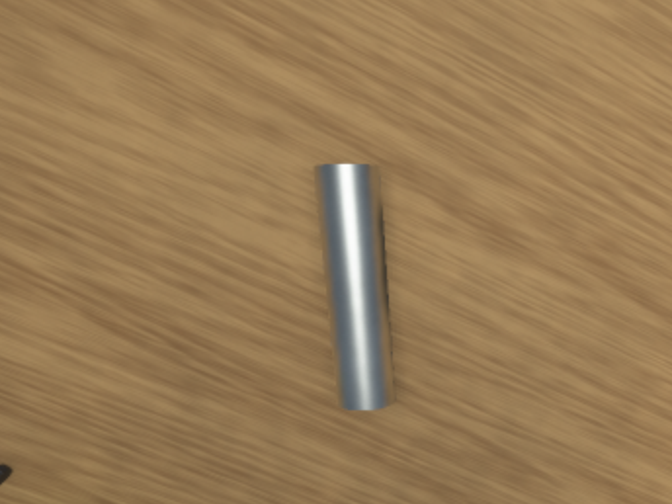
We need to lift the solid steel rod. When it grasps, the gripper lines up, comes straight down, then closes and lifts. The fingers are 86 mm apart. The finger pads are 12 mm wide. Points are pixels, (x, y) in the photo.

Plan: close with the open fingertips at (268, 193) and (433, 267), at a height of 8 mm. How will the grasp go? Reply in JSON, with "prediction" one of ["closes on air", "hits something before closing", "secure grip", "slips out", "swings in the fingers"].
{"prediction": "swings in the fingers"}
